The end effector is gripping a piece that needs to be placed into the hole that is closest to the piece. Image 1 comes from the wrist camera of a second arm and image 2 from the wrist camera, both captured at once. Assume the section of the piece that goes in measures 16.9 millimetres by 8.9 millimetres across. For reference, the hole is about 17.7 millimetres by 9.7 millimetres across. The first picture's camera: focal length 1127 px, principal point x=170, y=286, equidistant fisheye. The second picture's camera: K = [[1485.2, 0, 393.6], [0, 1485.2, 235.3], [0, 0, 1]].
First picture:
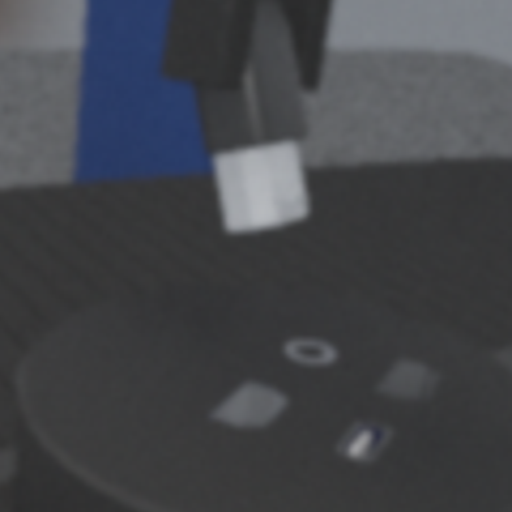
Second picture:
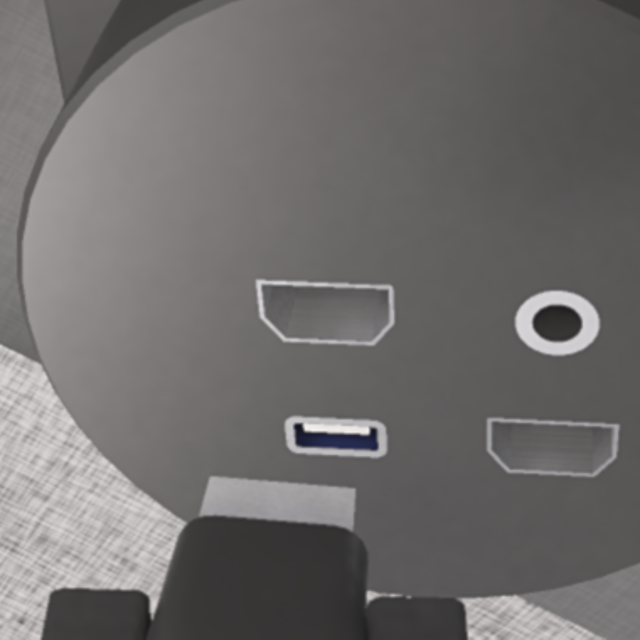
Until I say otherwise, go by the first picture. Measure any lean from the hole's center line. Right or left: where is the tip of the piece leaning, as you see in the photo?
right
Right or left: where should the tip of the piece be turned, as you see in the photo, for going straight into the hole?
left
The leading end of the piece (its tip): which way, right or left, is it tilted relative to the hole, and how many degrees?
Right, 17°
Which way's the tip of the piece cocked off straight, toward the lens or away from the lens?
Toward
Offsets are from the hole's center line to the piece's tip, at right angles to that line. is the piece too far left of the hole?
yes
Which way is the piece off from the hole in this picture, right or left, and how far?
Left, 1 mm
